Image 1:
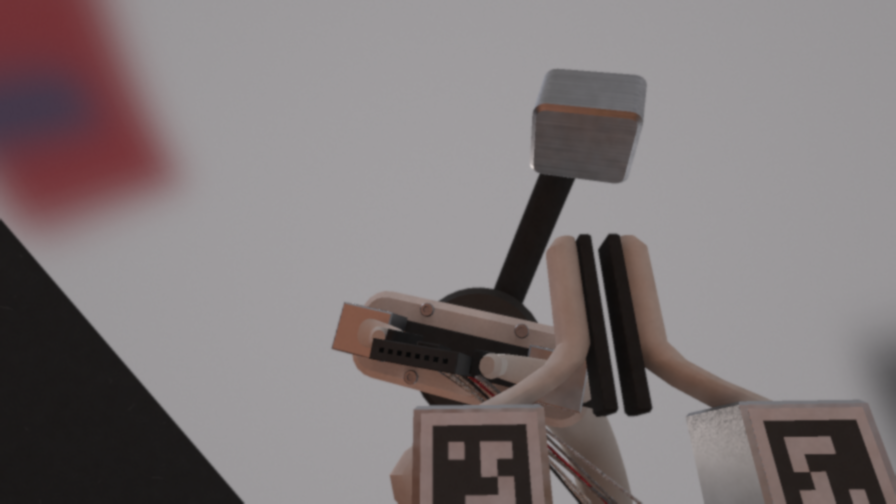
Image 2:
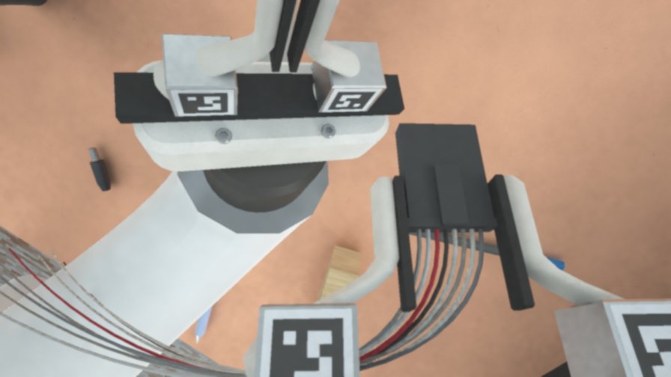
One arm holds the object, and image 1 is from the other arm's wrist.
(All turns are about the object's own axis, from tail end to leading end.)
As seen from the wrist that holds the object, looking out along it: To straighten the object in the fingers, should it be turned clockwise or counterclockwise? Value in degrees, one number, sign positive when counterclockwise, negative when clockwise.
4
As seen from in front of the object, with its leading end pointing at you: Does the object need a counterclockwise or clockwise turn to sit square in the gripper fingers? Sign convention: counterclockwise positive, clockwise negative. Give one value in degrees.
-4
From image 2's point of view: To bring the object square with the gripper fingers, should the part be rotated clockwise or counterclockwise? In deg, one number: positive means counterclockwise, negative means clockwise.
4
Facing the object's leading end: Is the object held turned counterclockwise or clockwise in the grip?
Counterclockwise
